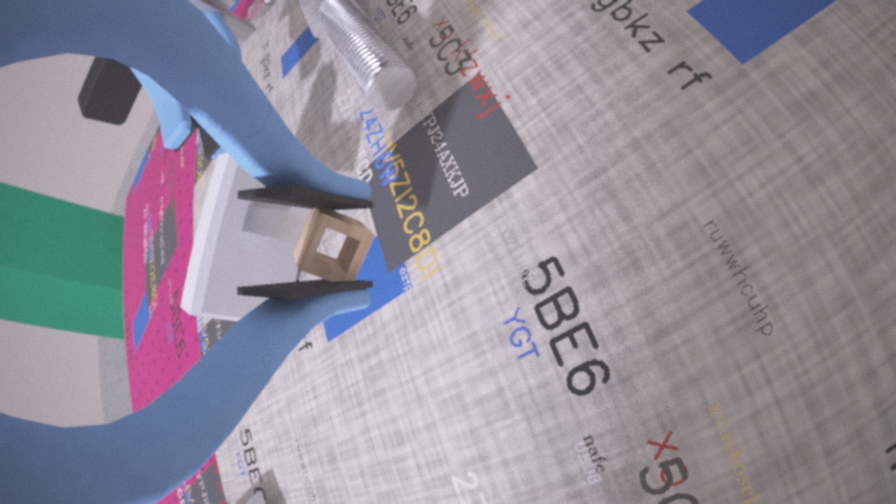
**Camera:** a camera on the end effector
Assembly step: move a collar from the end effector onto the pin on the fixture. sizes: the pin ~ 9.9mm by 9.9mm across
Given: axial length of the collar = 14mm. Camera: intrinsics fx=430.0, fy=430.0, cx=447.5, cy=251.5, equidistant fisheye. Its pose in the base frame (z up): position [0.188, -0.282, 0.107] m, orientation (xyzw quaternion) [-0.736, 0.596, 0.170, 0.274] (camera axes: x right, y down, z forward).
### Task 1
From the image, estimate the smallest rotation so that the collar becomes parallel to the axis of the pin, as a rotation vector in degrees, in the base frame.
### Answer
[23, 0, 16]

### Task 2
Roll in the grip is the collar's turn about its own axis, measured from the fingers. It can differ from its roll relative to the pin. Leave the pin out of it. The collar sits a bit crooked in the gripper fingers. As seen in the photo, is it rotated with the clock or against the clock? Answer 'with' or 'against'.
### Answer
with

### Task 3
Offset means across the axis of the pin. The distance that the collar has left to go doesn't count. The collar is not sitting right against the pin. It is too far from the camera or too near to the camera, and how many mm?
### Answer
Too near to the camera, by 2.0 mm.

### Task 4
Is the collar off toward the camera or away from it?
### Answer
toward

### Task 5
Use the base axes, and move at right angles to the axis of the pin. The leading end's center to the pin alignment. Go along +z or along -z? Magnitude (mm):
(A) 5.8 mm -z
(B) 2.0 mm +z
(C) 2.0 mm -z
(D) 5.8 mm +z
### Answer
C

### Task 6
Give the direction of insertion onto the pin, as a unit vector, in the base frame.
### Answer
[0.00, 1.00, 0.00]

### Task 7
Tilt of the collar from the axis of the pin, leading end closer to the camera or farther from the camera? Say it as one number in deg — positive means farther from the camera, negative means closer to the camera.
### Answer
24

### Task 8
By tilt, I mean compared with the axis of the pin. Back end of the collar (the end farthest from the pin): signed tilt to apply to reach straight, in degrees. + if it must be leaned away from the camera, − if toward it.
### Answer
24°

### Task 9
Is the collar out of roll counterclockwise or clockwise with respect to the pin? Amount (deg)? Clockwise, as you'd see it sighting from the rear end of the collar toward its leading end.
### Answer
clockwise, 3°
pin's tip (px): (289, 227)
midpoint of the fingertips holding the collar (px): (348, 244)
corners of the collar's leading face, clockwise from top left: (313, 202), (363, 222), (341, 270), (292, 253)
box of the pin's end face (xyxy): [274, 210, 304, 244]
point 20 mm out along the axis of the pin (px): (322, 234)
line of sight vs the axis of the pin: 31°
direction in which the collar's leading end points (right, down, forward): [-0.42, -0.30, 0.86]
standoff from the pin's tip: 26.1 mm
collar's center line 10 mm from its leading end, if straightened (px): (348, 241)
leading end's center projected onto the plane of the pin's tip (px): (284, 228)
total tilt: 27°
